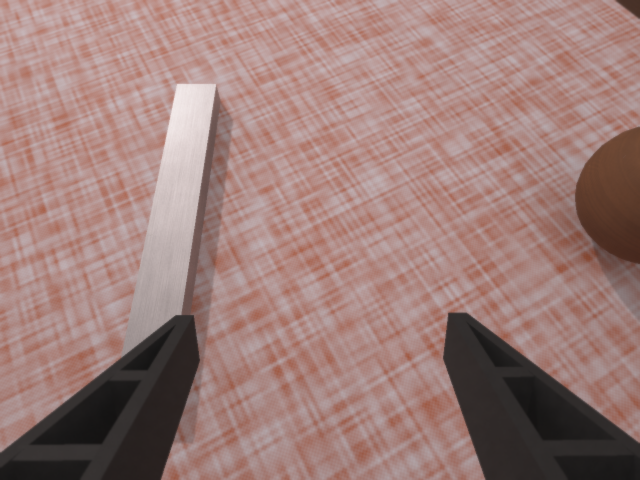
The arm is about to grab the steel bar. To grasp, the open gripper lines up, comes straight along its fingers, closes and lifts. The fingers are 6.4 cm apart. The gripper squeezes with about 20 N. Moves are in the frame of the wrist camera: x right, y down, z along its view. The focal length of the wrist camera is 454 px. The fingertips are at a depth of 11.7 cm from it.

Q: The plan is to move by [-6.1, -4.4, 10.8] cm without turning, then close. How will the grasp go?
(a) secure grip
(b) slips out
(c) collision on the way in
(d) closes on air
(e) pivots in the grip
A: d
